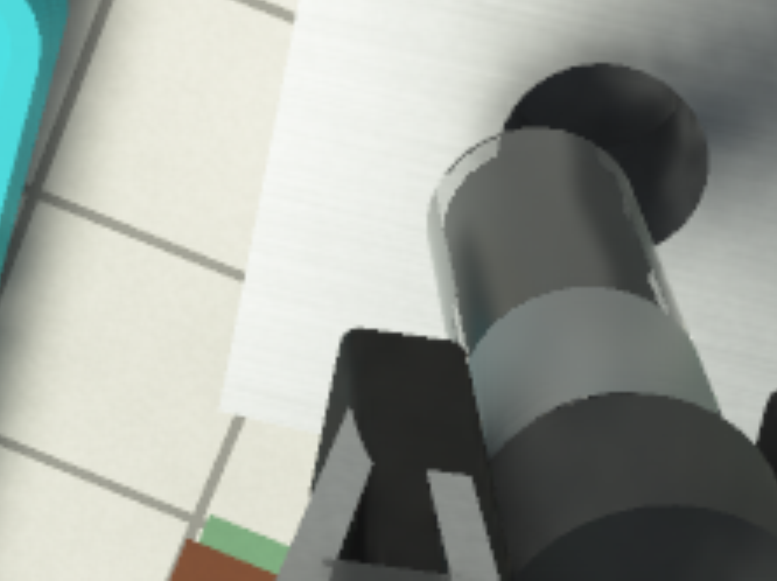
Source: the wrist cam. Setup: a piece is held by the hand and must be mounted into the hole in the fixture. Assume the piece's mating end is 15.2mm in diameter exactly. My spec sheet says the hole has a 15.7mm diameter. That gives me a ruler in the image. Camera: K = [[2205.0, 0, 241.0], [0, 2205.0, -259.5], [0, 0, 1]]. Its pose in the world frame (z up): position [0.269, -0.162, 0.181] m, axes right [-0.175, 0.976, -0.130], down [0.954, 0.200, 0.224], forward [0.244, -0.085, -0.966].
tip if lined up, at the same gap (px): (605, 206)
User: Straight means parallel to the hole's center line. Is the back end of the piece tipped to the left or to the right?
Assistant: right
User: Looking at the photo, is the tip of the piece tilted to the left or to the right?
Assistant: To the left.
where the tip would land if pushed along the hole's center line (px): (530, 172)
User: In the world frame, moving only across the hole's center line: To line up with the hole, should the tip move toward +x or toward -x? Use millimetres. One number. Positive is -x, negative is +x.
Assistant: 2.1
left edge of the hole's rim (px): (497, 162)
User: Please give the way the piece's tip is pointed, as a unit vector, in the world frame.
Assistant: [-0.02, -0.15, -0.99]
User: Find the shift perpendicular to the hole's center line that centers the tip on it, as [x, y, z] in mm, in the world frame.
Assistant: [-2.1, 5.1, 0.0]
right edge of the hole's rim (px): (708, 161)
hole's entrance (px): (602, 161)
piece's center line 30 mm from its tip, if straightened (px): (528, 437)
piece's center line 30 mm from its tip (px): (601, 462)
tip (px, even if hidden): (529, 217)
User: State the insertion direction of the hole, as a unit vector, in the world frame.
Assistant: [0.00, 0.00, -1.00]
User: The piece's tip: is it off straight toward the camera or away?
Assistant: Toward, by 3°.
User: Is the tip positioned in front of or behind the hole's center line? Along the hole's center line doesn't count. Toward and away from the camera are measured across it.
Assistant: behind
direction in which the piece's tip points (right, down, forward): [-0.02, -0.27, 0.96]
